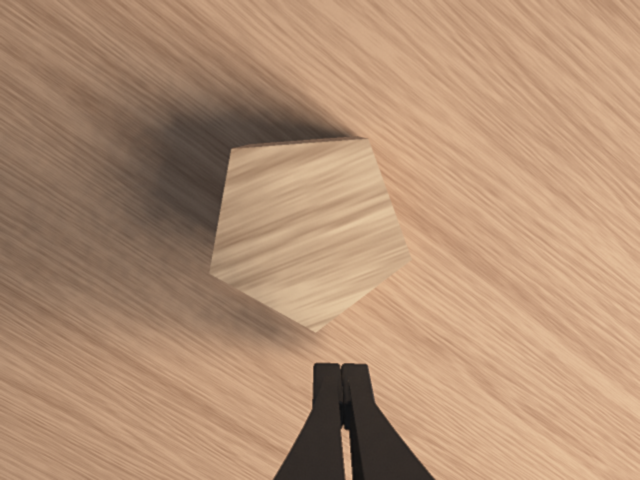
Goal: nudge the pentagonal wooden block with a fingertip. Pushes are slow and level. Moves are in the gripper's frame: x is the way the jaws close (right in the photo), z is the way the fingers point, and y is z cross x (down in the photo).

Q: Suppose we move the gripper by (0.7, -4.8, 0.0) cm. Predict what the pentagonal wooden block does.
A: It slides, and turns counterclockwise by about 15° (seen from above).
